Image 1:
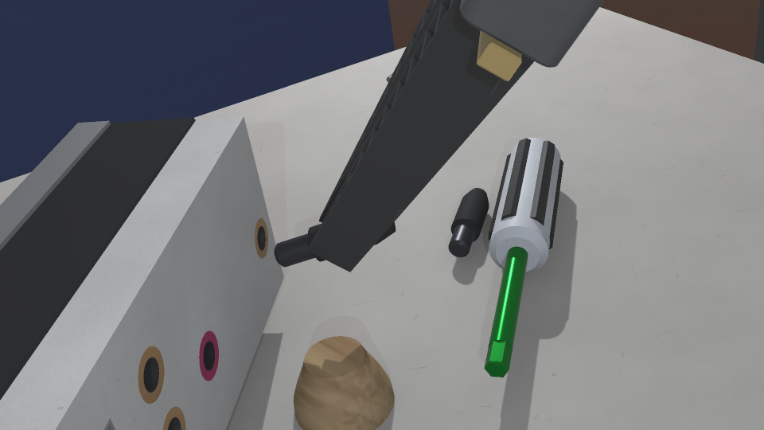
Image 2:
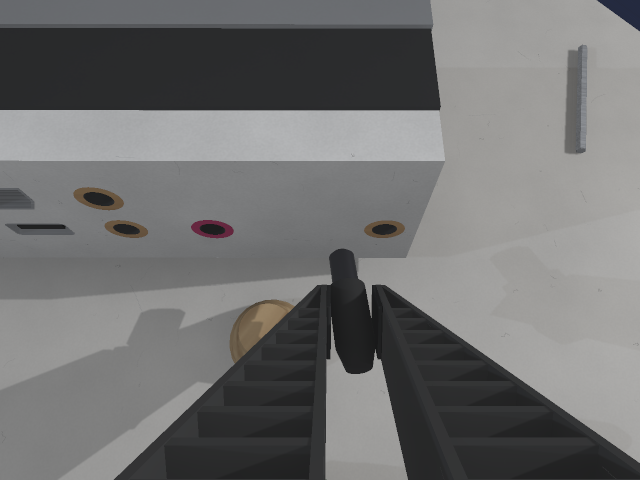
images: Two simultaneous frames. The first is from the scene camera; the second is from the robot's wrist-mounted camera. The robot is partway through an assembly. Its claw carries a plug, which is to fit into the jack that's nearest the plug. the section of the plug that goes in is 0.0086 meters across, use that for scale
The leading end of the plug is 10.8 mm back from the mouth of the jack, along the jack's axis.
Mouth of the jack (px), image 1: (261, 238)
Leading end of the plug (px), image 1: (278, 256)
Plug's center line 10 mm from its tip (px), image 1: (304, 247)
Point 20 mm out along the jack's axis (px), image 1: (315, 236)
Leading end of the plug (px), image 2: (340, 253)
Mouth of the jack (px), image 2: (384, 229)
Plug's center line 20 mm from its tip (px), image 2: (349, 304)
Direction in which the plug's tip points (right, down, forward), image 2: [-0.11, -0.79, 0.61]
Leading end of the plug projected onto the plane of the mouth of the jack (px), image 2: (340, 225)
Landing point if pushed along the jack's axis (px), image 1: (247, 257)
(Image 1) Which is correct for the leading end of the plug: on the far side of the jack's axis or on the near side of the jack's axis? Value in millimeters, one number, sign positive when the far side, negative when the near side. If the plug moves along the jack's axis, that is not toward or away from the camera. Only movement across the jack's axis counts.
-15
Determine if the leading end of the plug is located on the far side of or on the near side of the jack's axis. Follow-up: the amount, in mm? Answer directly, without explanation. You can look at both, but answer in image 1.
15 mm to the near side
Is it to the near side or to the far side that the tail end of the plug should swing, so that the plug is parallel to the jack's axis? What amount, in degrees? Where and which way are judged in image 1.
2.5° to the far side
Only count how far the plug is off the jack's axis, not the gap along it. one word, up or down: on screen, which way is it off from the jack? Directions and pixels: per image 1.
down
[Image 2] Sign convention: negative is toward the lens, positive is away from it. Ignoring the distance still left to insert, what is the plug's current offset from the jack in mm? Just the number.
-4
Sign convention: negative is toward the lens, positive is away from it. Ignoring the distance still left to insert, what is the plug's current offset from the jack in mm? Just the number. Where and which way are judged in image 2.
-4
